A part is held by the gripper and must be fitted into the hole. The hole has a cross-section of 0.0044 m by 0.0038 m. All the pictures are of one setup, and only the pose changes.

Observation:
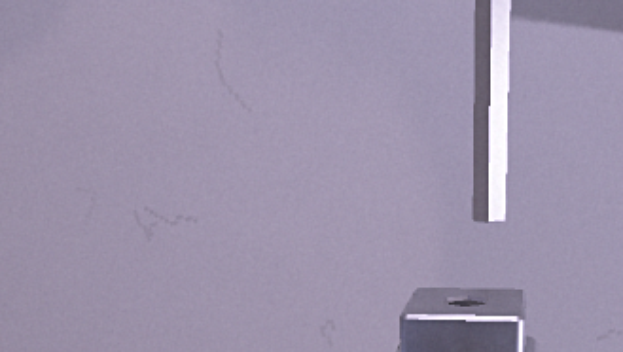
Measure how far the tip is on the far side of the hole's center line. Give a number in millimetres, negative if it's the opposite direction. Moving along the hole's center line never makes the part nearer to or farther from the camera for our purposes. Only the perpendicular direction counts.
2.2
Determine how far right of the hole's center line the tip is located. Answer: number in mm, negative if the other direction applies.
2.4
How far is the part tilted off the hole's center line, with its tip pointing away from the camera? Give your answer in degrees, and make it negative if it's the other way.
1

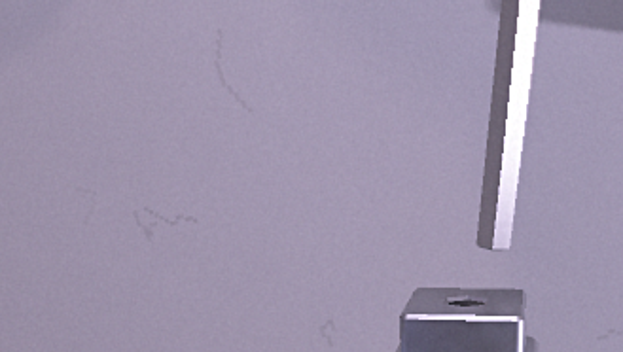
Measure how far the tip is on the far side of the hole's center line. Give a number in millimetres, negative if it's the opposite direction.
-2.4
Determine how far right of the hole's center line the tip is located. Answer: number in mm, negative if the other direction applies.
2.7
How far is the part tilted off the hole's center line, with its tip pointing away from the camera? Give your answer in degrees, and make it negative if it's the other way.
4

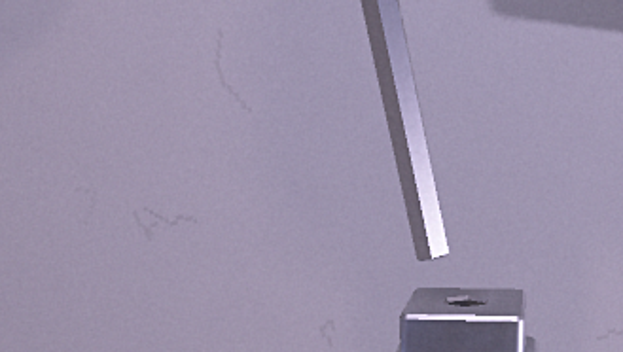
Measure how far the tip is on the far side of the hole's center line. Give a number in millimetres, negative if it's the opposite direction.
0.0
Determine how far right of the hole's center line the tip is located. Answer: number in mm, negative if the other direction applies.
-3.4
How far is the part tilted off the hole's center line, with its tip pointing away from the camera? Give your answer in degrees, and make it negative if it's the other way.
-1
